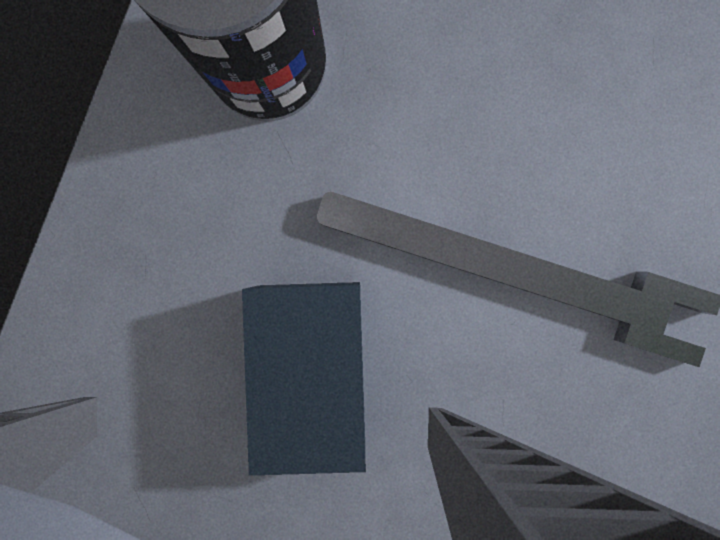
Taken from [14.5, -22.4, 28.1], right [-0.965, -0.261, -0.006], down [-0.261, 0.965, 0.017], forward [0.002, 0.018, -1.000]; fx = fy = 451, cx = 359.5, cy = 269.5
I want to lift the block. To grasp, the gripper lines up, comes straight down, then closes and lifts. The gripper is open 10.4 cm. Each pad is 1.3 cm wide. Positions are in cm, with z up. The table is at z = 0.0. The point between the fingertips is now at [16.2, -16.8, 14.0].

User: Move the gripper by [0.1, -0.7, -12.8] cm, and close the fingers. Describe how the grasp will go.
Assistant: It's held firmly, and lifts cleanly.

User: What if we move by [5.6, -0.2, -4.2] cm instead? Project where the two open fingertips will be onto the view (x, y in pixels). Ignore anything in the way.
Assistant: [25, 342] and [280, 349]

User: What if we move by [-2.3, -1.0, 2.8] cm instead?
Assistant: [127, 440] and [542, 452]
